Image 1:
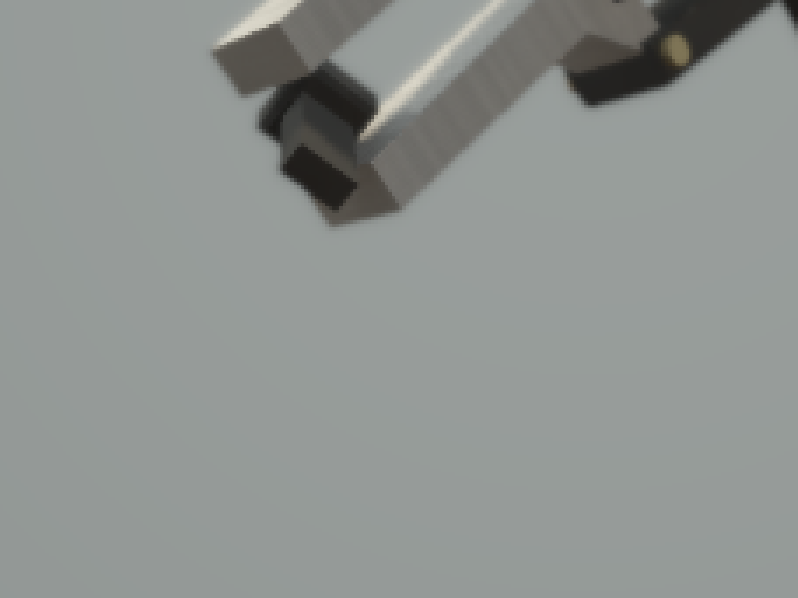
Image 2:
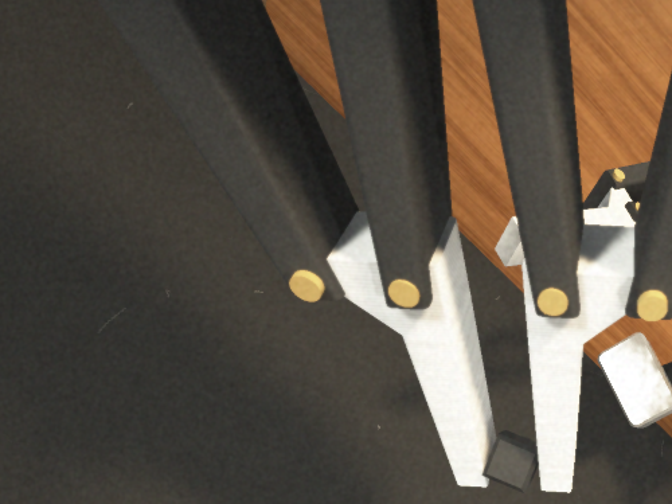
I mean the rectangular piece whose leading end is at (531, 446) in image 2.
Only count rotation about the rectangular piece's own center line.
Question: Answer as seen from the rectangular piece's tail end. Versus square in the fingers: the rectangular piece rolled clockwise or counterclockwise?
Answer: Clockwise
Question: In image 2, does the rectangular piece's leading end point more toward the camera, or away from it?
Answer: Away
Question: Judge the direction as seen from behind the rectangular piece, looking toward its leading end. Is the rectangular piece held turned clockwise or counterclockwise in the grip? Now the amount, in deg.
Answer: Clockwise, 20°
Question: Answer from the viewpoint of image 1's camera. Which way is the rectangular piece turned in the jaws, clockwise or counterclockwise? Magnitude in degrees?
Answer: Counterclockwise, 20°
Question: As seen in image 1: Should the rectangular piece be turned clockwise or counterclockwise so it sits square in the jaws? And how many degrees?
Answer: Clockwise, 20°
